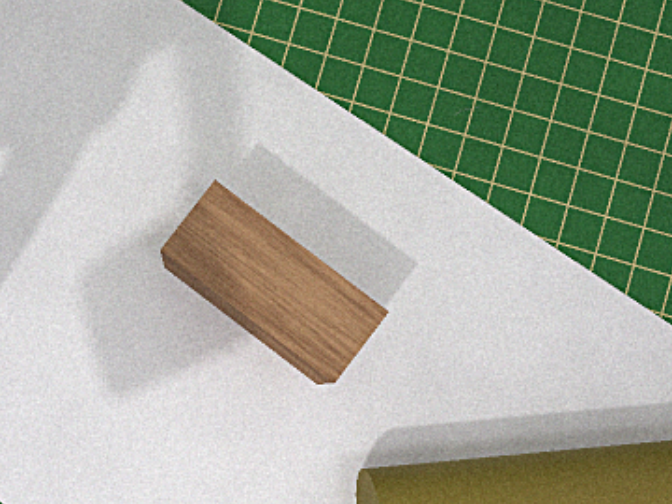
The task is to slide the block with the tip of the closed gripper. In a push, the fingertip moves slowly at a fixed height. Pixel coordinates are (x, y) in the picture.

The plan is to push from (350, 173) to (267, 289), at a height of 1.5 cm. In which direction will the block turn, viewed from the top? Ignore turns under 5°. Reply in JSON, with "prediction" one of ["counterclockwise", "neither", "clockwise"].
{"prediction": "neither"}

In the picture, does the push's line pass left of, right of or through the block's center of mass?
Through it

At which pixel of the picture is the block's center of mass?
(268, 288)
